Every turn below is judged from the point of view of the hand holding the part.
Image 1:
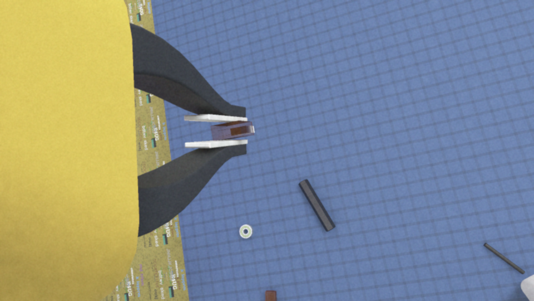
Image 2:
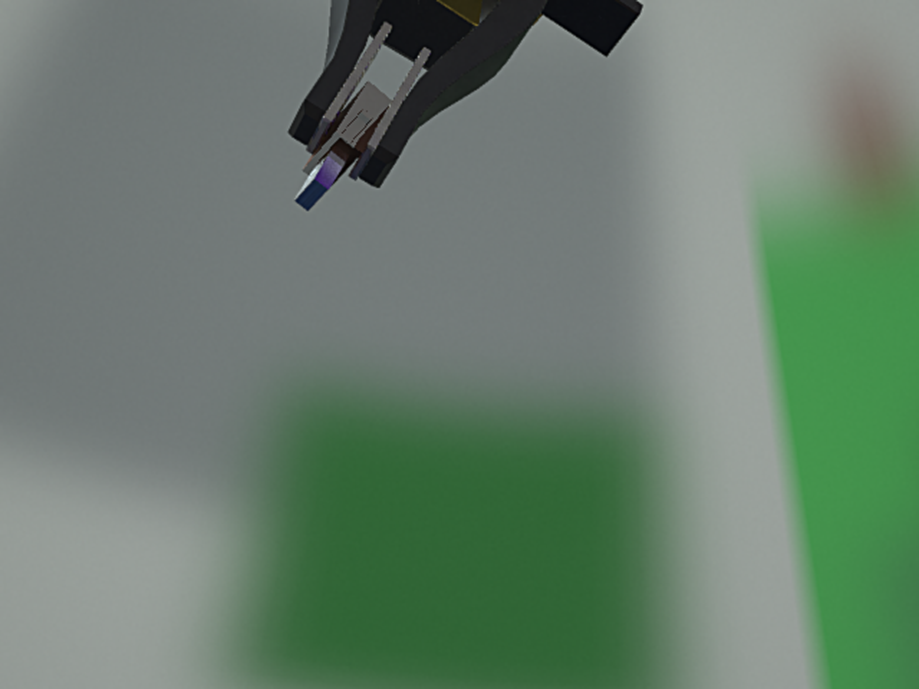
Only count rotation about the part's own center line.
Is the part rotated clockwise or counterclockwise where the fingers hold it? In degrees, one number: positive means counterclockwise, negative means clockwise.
+9
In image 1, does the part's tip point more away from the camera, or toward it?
Away
